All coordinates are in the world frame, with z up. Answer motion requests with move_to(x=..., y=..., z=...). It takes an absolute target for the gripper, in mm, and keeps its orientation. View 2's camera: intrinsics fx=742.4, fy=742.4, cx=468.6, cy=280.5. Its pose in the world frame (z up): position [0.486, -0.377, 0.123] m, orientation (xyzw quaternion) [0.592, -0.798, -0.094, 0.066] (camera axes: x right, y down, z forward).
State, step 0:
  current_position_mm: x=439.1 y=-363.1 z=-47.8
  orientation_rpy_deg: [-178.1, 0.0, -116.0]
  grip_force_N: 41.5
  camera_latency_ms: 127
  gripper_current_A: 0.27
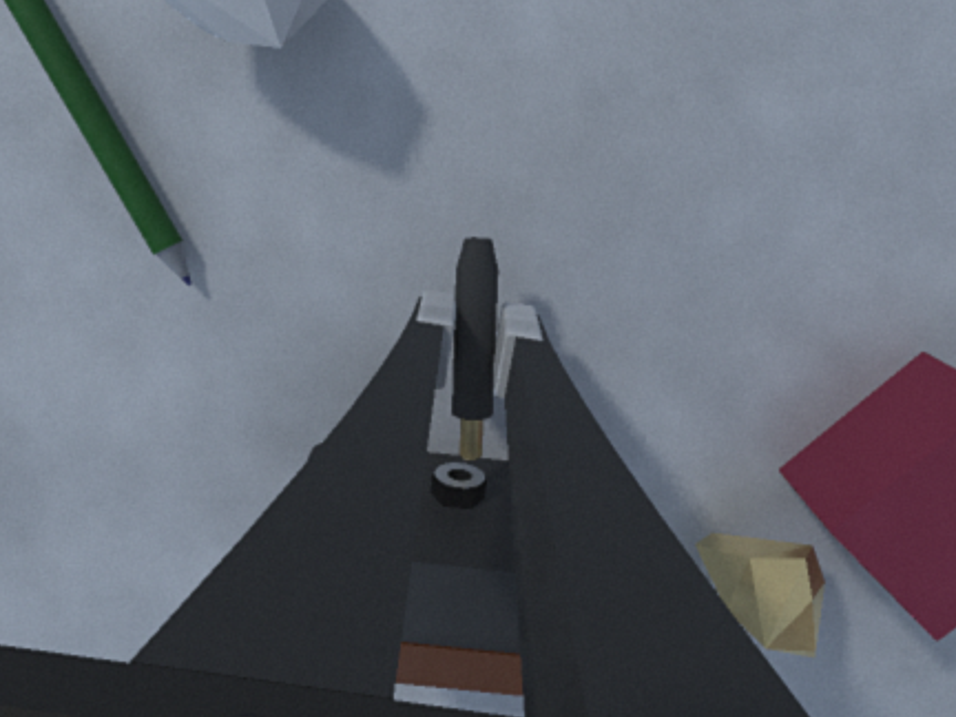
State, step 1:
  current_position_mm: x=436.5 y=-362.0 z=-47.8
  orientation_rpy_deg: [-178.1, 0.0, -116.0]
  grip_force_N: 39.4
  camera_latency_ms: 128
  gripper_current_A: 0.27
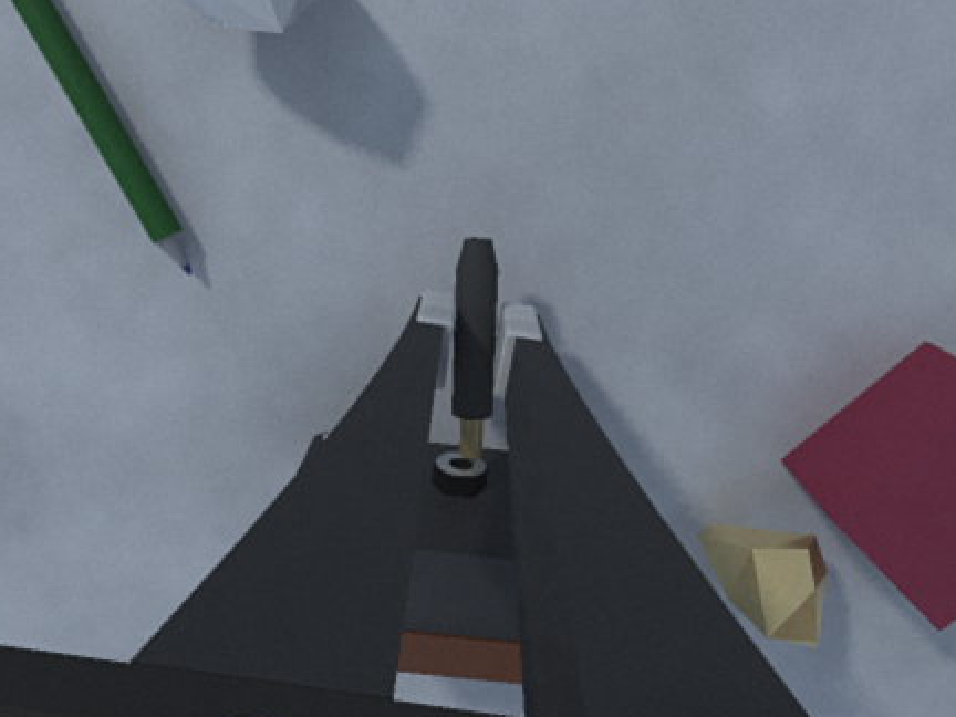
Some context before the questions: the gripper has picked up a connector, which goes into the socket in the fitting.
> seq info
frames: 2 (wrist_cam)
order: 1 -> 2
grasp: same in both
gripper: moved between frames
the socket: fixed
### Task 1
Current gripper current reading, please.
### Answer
0.27 A
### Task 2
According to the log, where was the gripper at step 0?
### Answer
x=439.1 y=-363.1 z=-47.8
